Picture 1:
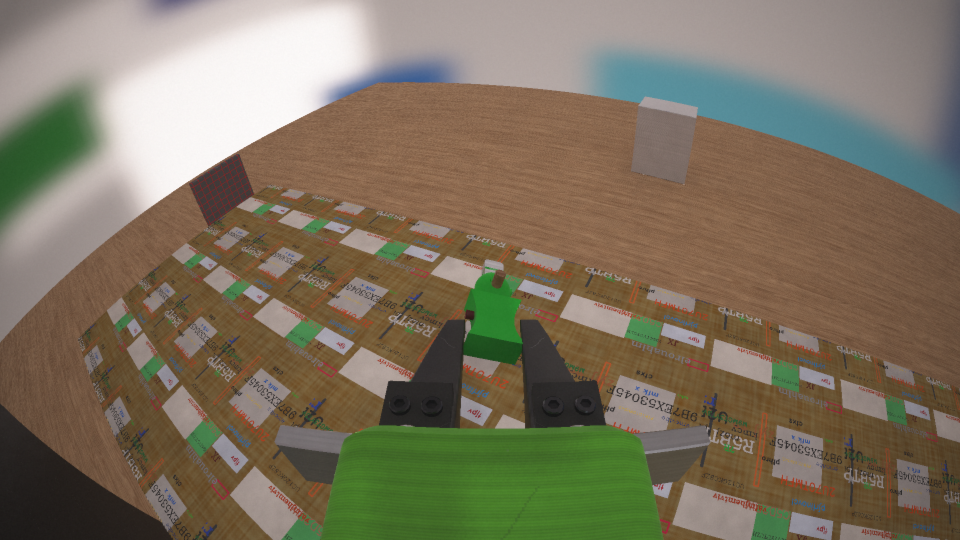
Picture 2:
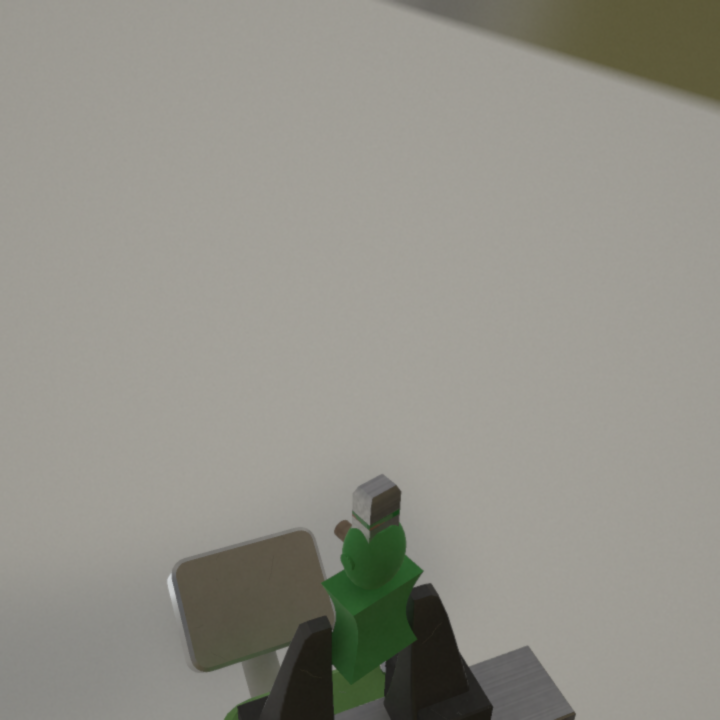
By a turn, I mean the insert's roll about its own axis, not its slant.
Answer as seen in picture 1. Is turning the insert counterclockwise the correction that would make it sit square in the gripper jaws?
yes
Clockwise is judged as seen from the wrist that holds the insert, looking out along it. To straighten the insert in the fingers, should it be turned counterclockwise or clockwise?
counterclockwise
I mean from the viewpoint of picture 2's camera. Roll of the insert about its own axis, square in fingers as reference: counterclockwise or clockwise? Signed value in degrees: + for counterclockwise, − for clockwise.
16.5
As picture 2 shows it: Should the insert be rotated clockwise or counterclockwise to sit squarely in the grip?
clockwise
